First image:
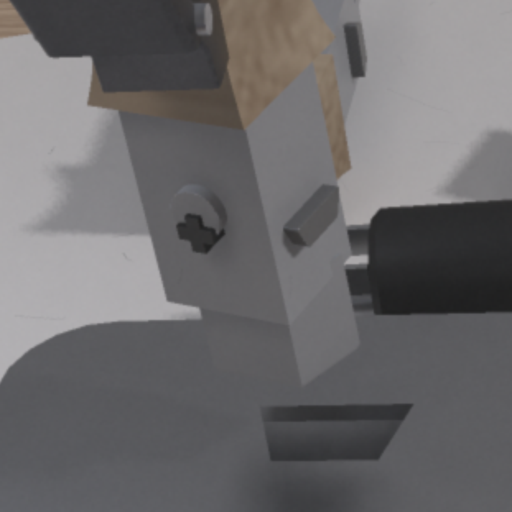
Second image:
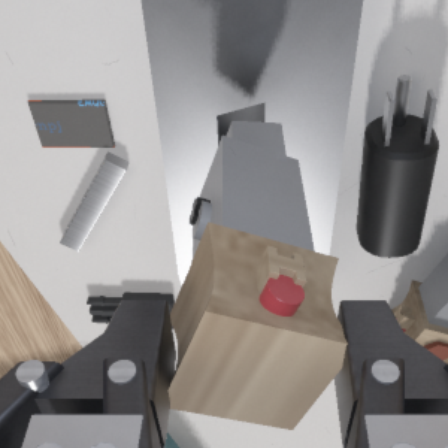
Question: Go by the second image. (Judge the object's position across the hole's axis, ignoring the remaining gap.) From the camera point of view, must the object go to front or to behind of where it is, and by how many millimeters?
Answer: To behind, 7.0 mm
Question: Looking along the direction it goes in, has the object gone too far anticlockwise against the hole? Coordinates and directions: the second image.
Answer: No
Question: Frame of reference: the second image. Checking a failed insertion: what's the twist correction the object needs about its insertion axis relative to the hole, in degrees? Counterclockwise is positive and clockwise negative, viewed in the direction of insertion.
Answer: 21°
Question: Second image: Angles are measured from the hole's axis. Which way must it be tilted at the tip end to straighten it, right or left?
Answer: right
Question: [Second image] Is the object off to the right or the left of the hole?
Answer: It's off to the right.
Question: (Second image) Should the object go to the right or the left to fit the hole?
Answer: It should go to the left.
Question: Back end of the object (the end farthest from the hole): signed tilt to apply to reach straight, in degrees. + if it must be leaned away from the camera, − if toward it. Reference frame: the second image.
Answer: 2°
